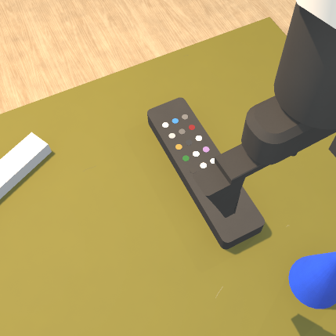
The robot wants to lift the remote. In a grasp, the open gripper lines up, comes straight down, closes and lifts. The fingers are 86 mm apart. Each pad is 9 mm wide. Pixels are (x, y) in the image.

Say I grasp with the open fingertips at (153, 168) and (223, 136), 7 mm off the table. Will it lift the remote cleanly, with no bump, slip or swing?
Yes
